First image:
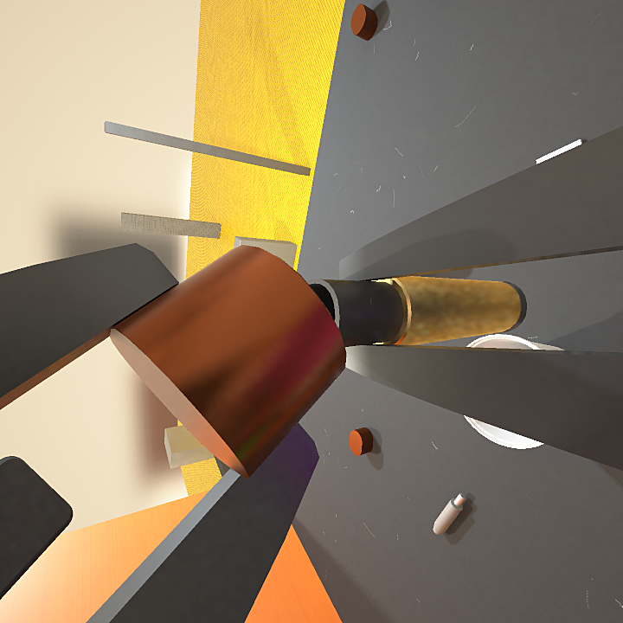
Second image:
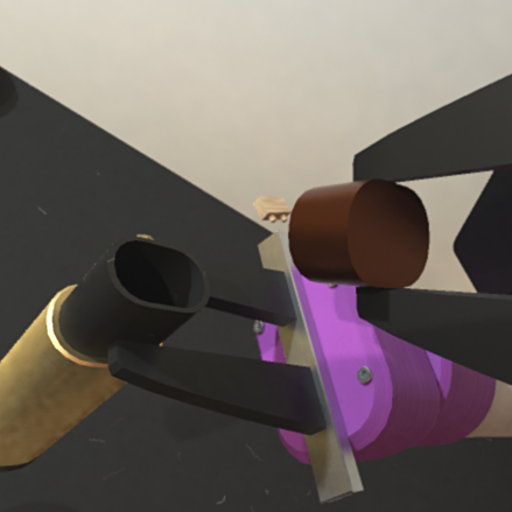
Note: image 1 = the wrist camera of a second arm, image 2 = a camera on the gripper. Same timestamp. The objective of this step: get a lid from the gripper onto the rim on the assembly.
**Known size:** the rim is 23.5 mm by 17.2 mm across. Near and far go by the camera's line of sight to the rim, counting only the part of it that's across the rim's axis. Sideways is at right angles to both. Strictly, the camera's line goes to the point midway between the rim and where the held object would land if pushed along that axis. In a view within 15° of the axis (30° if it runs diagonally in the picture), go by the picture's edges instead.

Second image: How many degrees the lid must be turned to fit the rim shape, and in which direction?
9° clockwise
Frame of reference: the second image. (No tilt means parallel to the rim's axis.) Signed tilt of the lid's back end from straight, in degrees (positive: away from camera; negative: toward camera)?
-25°
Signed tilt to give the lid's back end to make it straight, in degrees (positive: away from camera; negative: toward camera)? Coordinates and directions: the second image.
+25°
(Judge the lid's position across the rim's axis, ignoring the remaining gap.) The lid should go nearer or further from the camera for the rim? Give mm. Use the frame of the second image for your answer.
Nearer, 19 mm.
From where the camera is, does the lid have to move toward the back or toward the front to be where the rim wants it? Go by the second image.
front
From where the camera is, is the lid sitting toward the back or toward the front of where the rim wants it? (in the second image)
back
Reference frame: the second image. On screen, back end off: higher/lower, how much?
Lower, 23°
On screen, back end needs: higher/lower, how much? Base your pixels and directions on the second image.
Higher, 23°
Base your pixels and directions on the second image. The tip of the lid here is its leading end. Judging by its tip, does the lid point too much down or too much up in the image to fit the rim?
up
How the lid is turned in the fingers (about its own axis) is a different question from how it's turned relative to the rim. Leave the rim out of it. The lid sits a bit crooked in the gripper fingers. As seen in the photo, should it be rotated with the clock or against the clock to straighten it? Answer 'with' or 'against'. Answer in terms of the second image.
against
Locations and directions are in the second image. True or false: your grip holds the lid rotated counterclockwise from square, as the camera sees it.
False
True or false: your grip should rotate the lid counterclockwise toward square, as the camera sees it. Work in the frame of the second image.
True
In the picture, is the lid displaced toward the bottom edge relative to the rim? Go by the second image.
Yes
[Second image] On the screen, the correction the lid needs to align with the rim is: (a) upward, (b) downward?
(a) upward
